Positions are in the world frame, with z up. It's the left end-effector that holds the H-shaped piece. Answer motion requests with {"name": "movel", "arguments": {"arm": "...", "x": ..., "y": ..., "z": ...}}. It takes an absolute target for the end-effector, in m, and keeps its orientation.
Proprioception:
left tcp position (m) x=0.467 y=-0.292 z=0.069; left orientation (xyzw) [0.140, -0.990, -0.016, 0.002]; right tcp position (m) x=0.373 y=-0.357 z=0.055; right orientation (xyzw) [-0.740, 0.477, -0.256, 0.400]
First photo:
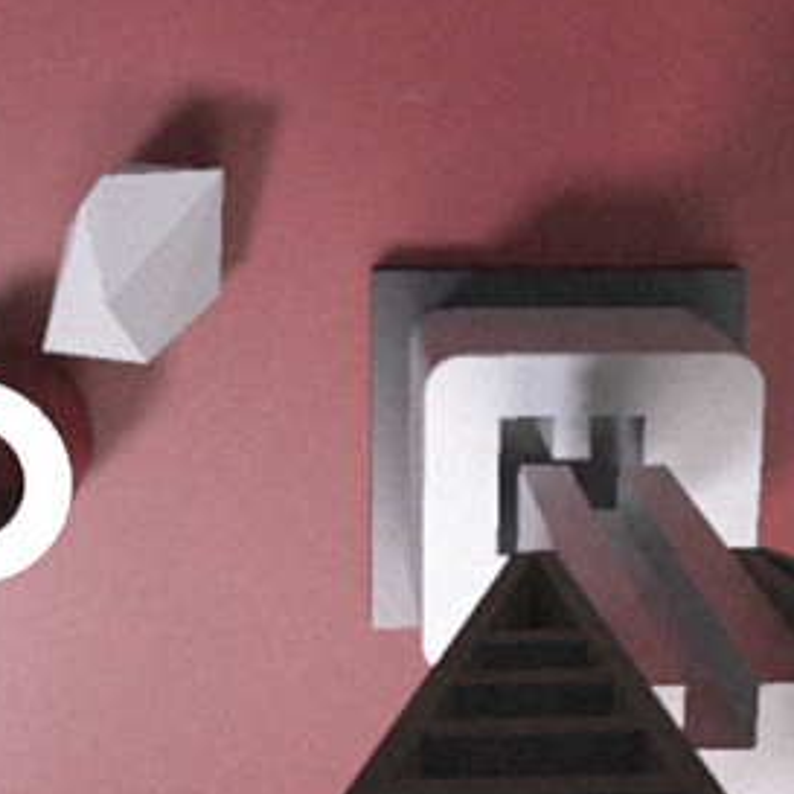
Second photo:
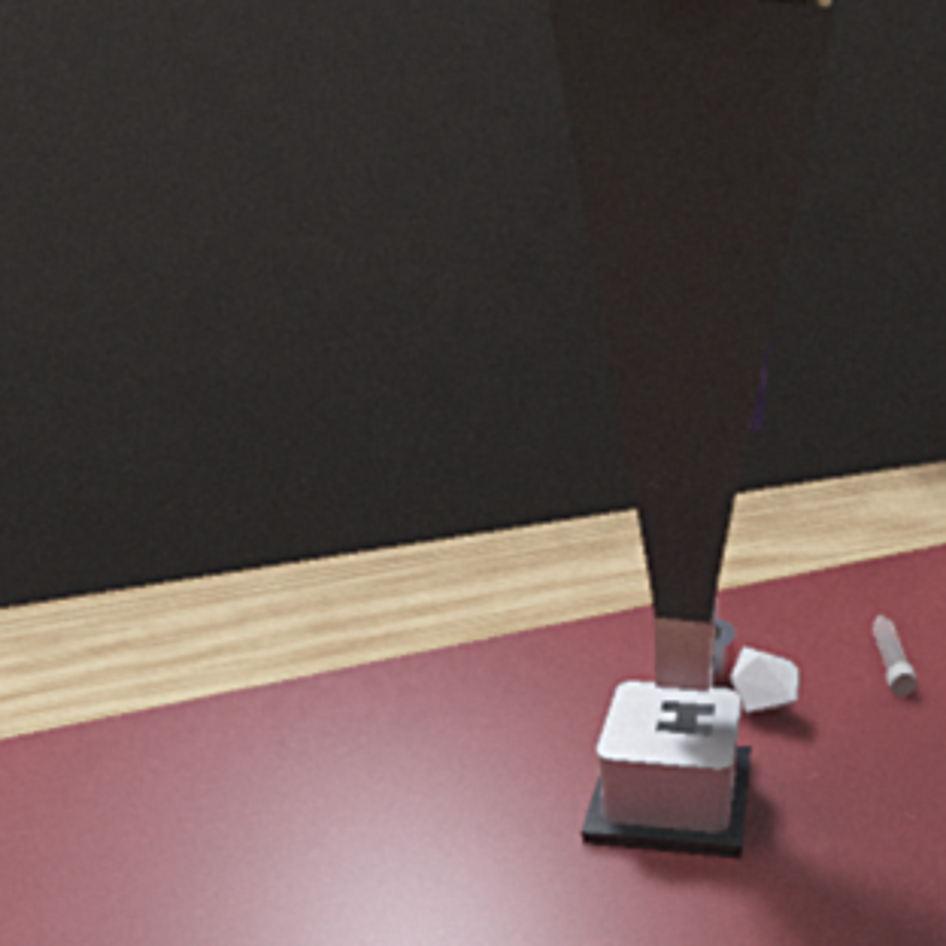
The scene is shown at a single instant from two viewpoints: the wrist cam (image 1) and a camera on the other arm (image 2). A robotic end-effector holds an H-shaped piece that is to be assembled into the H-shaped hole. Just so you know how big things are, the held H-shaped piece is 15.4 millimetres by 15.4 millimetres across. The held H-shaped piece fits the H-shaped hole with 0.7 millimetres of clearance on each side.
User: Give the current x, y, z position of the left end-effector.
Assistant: x=0.467 y=-0.292 z=0.069

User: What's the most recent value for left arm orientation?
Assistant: [0.140, -0.990, -0.016, 0.002]

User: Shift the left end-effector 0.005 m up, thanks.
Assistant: {"name": "movel", "arguments": {"arm": "left", "x": 0.467, "y": -0.292, "z": 0.074}}
